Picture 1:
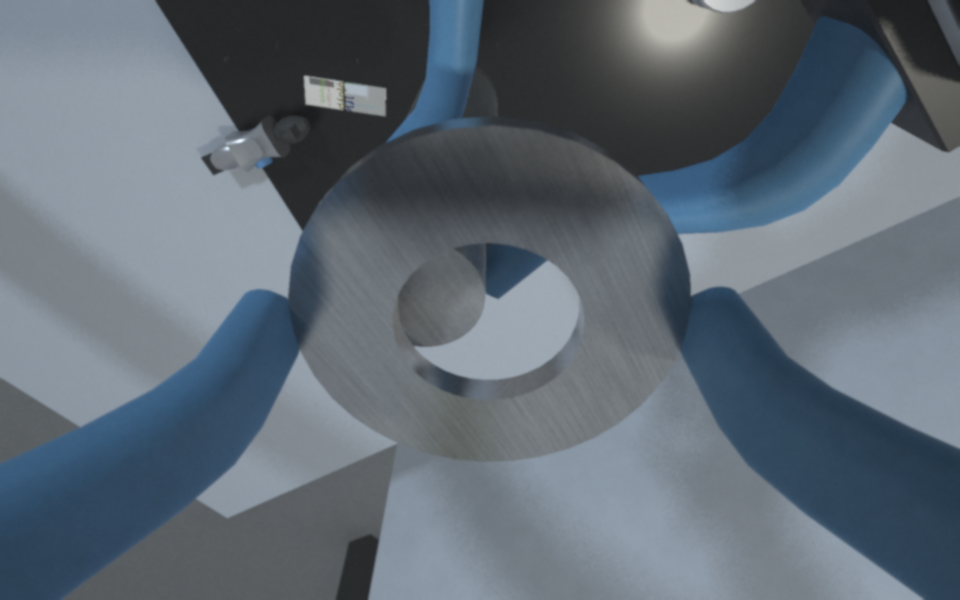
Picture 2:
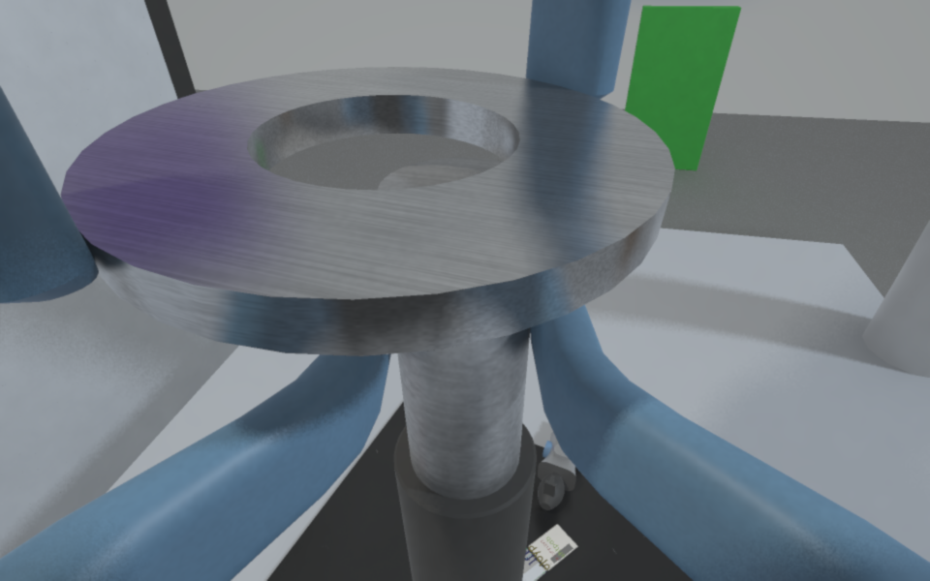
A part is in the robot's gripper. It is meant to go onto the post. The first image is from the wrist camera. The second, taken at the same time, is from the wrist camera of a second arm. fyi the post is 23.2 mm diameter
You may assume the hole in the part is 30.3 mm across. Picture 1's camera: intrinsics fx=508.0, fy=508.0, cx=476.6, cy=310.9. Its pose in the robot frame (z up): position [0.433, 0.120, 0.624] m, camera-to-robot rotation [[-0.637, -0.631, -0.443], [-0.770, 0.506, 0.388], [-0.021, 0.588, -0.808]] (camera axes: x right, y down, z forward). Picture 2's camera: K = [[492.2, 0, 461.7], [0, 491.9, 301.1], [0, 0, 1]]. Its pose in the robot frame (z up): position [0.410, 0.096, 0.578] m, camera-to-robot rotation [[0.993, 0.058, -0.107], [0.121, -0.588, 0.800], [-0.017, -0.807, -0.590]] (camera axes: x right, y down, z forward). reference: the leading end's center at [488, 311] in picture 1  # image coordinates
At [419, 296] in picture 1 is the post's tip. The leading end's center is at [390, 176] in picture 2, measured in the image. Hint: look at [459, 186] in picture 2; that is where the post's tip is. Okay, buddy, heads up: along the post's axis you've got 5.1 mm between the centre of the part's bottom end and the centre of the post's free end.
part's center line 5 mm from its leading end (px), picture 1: [487, 328]
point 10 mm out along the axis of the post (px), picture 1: [412, 332]
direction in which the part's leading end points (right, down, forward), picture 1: [0.02, -0.55, 0.83]
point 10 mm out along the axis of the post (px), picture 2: [458, 113]
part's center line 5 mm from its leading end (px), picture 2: [387, 135]
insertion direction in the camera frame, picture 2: [0.02, 0.81, 0.59]
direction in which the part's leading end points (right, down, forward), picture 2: [-0.02, 0.79, 0.62]
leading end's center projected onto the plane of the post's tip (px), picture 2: [394, 215]
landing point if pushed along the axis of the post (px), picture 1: [488, 293]

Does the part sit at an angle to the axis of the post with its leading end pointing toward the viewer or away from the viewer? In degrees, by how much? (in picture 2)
away, 2°

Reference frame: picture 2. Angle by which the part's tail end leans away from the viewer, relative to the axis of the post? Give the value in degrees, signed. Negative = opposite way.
-2

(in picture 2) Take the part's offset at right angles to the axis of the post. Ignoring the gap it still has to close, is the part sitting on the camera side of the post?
Yes

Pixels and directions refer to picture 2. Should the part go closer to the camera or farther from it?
Farther

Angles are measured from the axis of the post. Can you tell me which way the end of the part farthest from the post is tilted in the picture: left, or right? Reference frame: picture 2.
Right

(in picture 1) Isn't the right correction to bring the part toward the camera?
No

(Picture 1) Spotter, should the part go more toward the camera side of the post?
No
